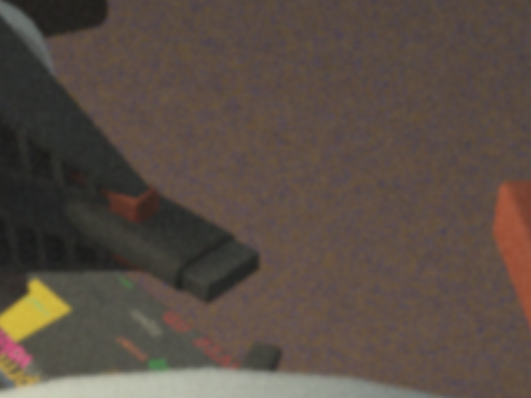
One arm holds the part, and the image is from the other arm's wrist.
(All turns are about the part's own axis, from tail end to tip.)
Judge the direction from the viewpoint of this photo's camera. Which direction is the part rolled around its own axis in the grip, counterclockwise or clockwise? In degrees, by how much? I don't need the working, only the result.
5° clockwise
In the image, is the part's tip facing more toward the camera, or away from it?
toward
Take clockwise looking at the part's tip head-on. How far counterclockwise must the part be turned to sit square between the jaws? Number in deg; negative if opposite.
5
